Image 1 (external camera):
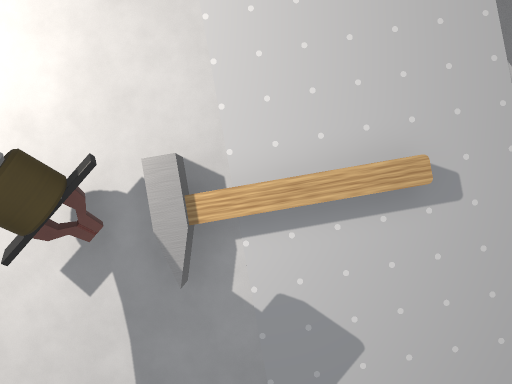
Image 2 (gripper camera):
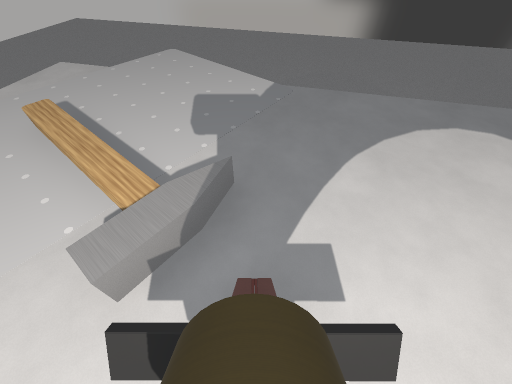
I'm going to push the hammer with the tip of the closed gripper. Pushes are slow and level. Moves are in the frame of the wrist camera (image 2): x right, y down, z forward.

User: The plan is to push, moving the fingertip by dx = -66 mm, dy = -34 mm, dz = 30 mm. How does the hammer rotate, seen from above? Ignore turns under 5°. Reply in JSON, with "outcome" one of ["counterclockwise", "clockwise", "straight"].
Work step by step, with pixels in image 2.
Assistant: The push goes from (254, 286) to (166, 224).
In image 2, it goes mostly left.
The center of mass is at (151, 213).
The push's line passes through the center of mass.
Pushing left, through the center of mass, slides it with almost no turn.
Answer: {"outcome": "straight"}
